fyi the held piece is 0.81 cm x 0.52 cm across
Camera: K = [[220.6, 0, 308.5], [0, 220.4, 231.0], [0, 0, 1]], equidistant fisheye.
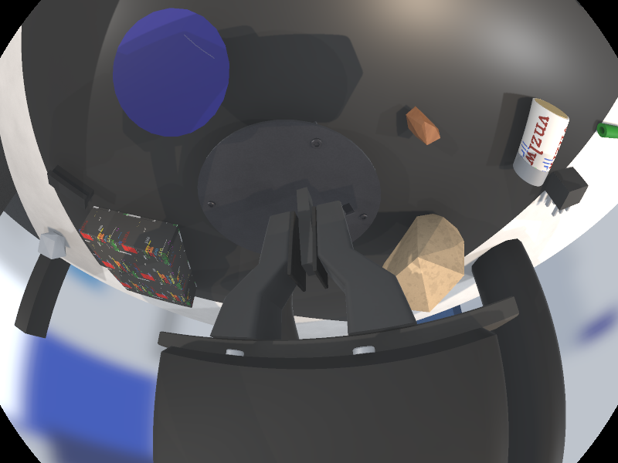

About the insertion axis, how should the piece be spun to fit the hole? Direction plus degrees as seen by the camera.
CCW 14°
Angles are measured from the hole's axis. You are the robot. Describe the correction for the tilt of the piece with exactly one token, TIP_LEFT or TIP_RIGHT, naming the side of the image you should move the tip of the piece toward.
TIP_RIGHT
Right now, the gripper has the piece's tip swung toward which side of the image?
Left
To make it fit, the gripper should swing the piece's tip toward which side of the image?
Right
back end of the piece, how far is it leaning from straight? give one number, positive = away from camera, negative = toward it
-4°
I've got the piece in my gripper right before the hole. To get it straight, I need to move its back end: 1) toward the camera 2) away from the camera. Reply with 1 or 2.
2
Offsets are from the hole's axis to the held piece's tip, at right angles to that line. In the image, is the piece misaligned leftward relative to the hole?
Yes
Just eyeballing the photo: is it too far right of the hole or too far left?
It's too far left.
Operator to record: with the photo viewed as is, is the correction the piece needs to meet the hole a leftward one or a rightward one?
Rightward
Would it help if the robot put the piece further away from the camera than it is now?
Yes
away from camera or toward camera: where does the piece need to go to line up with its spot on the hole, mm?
away from camera, 19 mm
